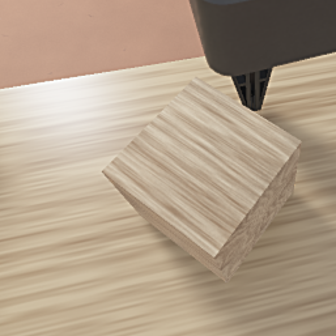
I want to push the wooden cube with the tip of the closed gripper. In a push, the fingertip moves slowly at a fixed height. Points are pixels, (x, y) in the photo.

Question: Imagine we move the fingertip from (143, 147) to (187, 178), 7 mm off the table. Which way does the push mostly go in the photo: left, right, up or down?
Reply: right

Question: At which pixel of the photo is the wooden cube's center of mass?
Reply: (212, 182)

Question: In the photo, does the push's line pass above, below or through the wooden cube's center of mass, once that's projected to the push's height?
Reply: Through it

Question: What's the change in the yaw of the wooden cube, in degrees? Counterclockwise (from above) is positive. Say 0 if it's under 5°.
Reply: 0
